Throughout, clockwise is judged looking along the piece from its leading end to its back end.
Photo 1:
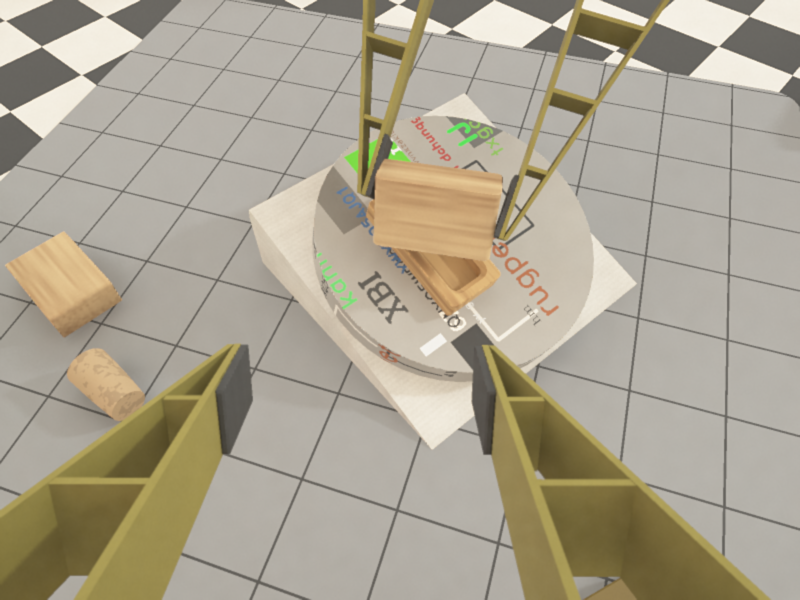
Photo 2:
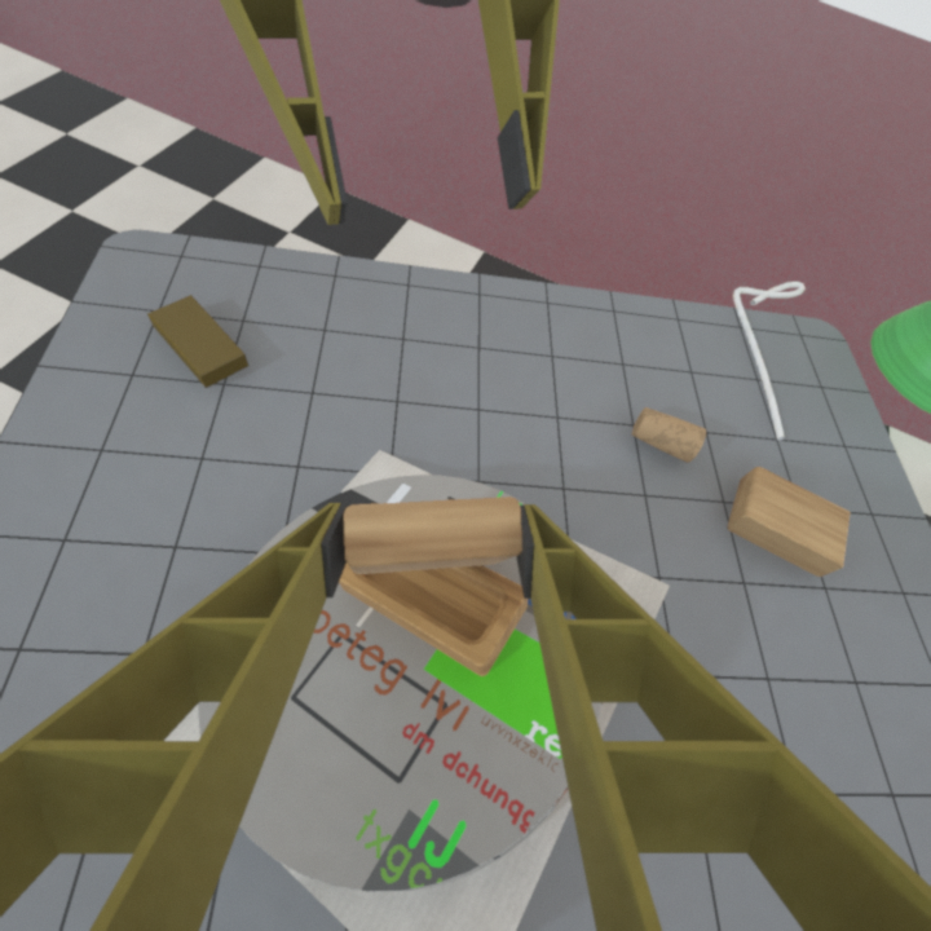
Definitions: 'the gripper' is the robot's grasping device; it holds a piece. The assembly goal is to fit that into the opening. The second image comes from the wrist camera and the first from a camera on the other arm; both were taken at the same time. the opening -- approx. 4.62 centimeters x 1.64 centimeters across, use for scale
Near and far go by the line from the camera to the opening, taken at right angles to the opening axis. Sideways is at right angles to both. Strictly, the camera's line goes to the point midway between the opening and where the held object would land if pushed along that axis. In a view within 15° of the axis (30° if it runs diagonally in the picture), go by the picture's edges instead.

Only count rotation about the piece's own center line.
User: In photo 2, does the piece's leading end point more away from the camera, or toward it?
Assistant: away
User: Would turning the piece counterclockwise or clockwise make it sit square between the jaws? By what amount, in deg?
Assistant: 5.0° counterclockwise
